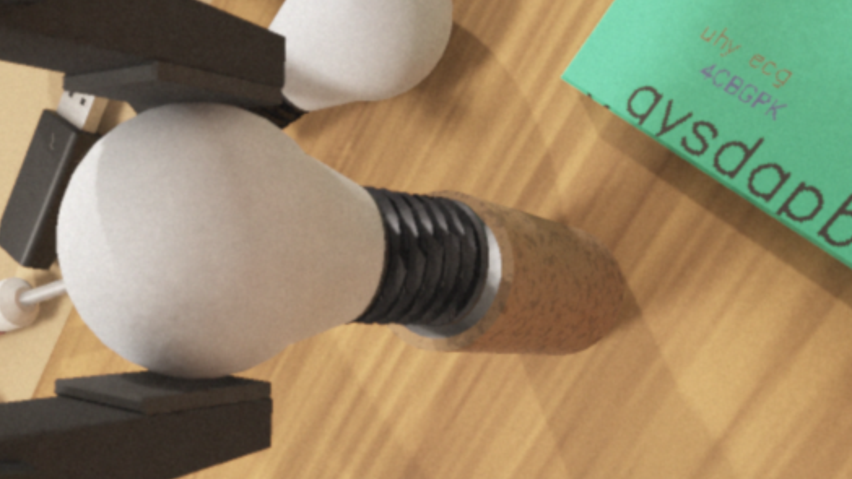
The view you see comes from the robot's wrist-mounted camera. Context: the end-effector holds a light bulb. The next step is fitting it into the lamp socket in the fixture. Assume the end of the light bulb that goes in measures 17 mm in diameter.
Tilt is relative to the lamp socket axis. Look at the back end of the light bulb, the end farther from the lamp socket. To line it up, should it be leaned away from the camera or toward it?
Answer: Toward it

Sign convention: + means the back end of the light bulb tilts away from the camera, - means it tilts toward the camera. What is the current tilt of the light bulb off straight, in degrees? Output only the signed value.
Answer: +18

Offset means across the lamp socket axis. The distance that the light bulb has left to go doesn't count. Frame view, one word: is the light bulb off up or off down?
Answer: up

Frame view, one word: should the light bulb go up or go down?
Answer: down

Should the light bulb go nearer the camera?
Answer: No

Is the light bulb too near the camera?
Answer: Yes

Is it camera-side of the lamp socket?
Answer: Yes.

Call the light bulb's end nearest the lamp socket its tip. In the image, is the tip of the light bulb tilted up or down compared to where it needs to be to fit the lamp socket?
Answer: up
